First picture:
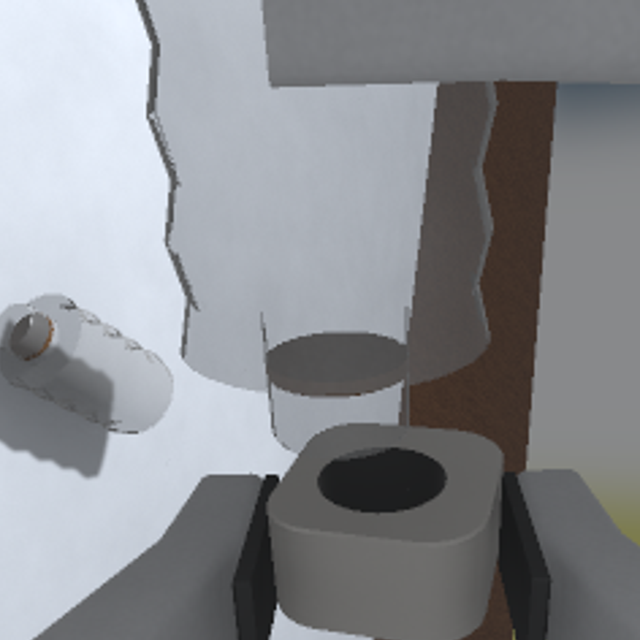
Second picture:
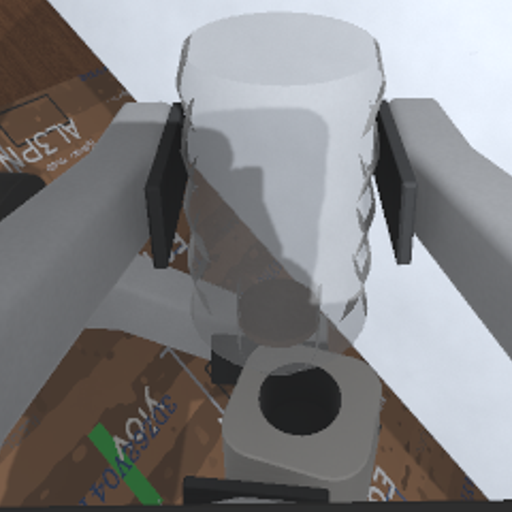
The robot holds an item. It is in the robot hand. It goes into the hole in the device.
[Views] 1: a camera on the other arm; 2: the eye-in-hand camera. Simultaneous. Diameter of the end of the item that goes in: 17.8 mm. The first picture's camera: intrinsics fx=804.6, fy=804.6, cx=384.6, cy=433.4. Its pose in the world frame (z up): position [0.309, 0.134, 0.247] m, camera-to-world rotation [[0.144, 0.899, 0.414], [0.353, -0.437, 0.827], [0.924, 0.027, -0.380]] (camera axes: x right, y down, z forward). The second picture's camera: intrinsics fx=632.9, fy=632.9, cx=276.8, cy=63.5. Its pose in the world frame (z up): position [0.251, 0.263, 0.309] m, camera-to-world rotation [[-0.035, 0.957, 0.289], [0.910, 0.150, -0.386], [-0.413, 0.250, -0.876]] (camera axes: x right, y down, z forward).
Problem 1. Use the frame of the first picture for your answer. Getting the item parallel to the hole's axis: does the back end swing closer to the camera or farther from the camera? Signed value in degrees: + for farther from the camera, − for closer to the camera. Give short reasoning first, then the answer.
Tip at [341, 429]
30 mm back along its center line: [328, 190]
If it were straight, that would be at [326, 191]
The difference has a component of 1.1 px farther from the camera
At about 1.66 px/mm, that's 1.1 / 1.66 = 0.7 mm
Its back end leans asin(0.7 / 30) = 1° that way, so its tip points closer to the camera
So: -1

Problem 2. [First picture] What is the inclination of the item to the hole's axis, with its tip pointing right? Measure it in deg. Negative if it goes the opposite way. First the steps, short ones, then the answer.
Tip at [341, 429]
30 mm back along its center line: [328, 190]
If it were straight, that would be at [326, 191]
The difference has a component of 1.5 px right
At about 8.87 px/mm, that's 1.5 / 8.87 = 0.2 mm
Its back end leans asin(0.2 / 30) = 0° that way
So: 0

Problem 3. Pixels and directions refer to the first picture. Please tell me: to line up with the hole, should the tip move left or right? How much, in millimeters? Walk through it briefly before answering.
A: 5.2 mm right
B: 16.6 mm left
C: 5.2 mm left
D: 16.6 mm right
Tip at [341, 429], hole at [382, 477]
Gap along the axis ≈ 10.3 mm
Pushed straight in, it lands at [345, 497]
Its miss has a component of 37.5 px left
Scale that way ≈ 7.24 px/mm
Offset = 37.5 / 7.24 = 5.2 mm
So: A

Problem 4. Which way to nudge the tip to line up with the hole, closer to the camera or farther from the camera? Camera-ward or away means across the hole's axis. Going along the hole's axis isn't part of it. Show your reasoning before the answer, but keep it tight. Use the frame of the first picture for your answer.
The first picture: tip at [341, 429], hole at [382, 477]
The second picture: tip at [278, 343], hole at [300, 397]
Let g be the gap along the axis, d the offset away from the first picture's camera, and s the offset to the right in the first picture
s ≈ -5.2 mm
In the first picture it looks 6.5 mm out along the axis: 0.86 g + 0.5 d + 0.01 s = 6.5
In the second picture it looks -4.7 mm across the axis (right is positive): 1.0 d + 0.01 s = -4.7
Solving: g = 10.3 mm, d = -4.6 mm
So: Farther
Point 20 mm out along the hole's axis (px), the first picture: [377, 344]
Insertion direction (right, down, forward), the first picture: [0.03, 0.89, 0.46]
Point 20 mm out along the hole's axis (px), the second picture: [299, 328]
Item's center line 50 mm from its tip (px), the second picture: [280, 147]
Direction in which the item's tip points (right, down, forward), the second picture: [-0.01, 0.92, 0.40]
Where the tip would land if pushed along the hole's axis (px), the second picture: [279, 376]
